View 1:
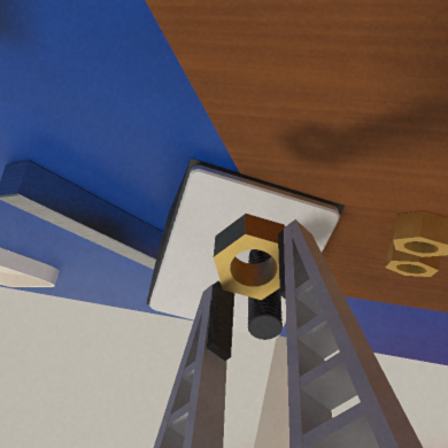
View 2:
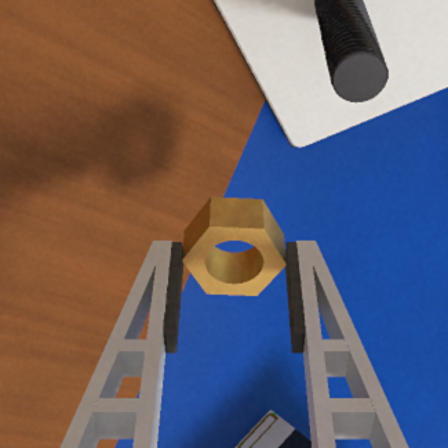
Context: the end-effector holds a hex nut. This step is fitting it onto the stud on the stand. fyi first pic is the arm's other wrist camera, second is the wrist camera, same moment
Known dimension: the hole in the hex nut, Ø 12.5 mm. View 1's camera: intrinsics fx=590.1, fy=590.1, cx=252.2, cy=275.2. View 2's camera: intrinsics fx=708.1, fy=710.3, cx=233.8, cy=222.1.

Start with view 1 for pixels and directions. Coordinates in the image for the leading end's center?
[253, 246]

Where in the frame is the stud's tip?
[265, 328]

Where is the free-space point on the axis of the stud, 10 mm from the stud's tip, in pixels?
[265, 349]

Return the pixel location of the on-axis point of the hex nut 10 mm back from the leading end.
[253, 268]

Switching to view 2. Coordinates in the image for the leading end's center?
[234, 231]

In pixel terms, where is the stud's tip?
[360, 78]

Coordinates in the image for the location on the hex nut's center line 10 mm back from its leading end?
[234, 262]

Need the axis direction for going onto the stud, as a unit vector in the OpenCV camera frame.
[0.00, -0.63, 0.77]

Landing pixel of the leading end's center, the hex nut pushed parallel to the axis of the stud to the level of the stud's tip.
[234, 202]

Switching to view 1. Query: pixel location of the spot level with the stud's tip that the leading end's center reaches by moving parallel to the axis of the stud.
[253, 225]

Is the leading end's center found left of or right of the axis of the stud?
left

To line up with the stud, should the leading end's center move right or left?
right

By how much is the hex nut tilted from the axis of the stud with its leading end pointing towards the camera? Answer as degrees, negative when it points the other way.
0.0

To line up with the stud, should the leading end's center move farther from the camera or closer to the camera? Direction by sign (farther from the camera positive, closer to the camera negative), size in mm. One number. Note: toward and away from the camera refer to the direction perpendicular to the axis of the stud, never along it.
41.1

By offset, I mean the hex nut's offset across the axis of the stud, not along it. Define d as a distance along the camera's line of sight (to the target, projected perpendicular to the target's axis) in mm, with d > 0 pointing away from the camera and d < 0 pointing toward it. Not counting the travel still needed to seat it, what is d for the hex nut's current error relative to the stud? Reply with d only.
-41.1

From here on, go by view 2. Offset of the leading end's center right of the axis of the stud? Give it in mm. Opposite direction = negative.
-30.3

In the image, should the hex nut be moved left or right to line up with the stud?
Right

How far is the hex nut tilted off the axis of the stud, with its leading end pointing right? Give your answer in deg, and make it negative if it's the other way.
0.0
